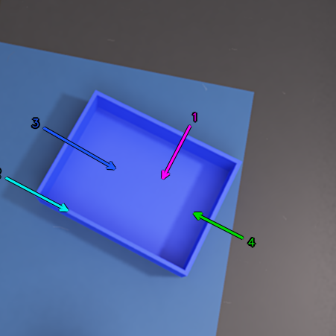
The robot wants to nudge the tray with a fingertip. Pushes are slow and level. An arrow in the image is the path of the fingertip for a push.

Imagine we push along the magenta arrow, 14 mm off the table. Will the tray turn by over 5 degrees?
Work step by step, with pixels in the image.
The push goes from [189, 126] to [163, 177].
In the image, it goes mostly down.
The center of mass is at [137, 184].
The push's line passes right of the center of mass.
Pushing down, right of the center of mass, turns it clockwise.
Answer: Yes.
